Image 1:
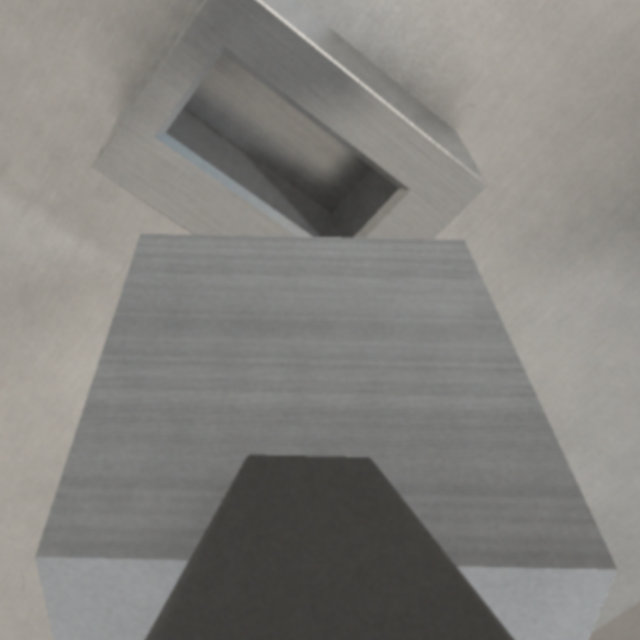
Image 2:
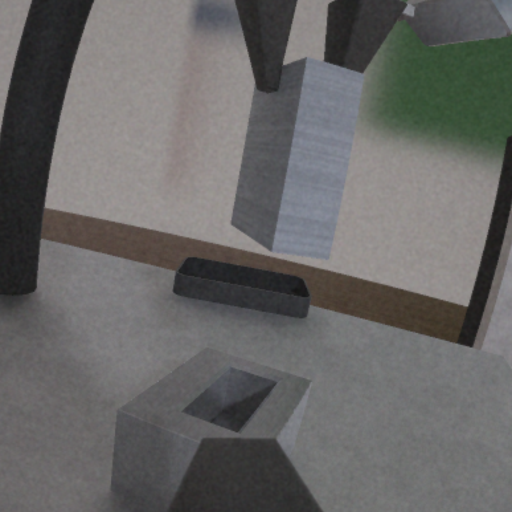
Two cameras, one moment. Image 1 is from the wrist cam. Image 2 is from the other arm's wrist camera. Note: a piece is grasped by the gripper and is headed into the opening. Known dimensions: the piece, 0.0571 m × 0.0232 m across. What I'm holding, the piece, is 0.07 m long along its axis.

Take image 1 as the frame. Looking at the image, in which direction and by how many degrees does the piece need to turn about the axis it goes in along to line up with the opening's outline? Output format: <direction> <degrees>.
clockwise 36

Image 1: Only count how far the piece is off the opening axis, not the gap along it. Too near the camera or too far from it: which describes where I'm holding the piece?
Too near the camera.

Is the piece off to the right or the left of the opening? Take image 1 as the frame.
It's off to the right.

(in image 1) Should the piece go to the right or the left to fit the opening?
It should go to the left.
